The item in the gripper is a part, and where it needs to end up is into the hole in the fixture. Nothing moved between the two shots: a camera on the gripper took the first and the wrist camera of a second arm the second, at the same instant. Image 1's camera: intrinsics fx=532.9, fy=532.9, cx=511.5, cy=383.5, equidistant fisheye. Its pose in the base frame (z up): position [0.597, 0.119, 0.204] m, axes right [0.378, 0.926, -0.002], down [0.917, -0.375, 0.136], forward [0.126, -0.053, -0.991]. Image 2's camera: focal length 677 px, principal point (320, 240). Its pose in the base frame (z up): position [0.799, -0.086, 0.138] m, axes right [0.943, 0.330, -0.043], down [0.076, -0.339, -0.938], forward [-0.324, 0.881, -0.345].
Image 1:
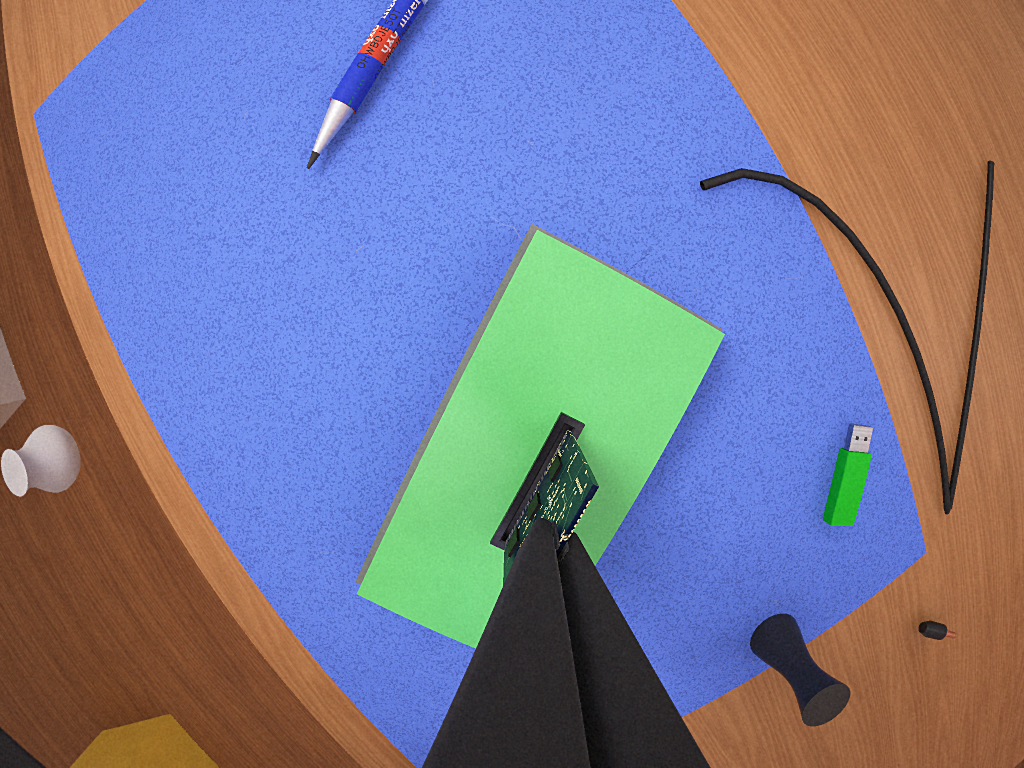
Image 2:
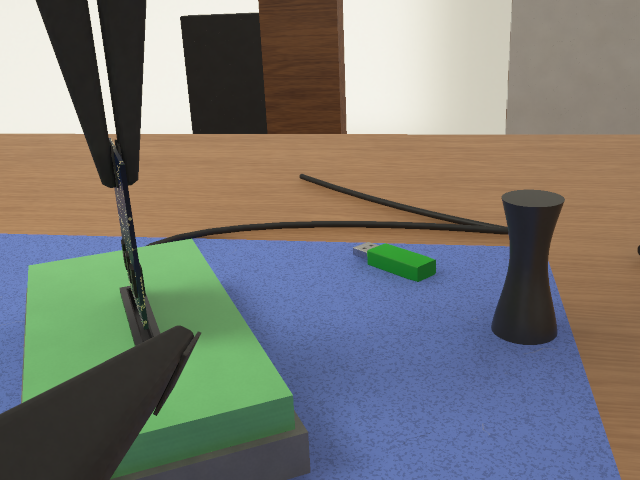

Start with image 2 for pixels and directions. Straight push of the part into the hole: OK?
Yes. It's lined up and straight, so push it straight in.

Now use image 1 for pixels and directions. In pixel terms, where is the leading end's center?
(537, 489)

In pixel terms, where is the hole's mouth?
(536, 486)

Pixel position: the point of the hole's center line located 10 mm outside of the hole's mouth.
(537, 496)

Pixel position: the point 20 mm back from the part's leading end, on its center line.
(540, 510)

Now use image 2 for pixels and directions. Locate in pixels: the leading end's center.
(138, 303)

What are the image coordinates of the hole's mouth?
(139, 312)

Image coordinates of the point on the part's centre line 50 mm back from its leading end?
(118, 171)

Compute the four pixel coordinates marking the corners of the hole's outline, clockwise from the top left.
(127, 289), (135, 287), (152, 339), (143, 341)

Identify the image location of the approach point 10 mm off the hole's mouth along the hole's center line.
(135, 287)

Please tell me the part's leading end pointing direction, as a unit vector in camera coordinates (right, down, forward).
[0.04, 0.94, 0.34]

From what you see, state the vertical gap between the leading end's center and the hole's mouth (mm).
3.4 mm

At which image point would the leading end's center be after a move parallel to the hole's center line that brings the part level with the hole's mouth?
(139, 311)

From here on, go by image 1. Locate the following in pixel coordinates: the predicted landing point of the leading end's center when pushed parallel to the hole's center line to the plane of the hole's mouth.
(536, 485)

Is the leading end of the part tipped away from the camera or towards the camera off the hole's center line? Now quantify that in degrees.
Away, 0.2°
